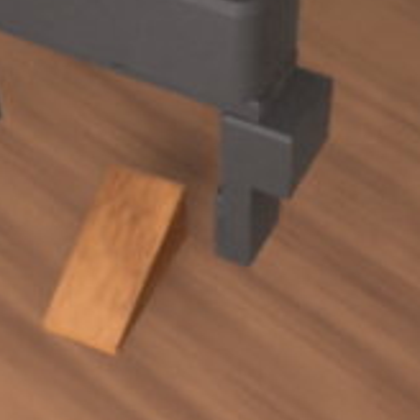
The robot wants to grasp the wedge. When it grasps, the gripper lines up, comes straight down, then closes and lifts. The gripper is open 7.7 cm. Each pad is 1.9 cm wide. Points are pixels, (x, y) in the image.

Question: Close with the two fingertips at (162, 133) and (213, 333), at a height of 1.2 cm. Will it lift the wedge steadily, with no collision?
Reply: No.
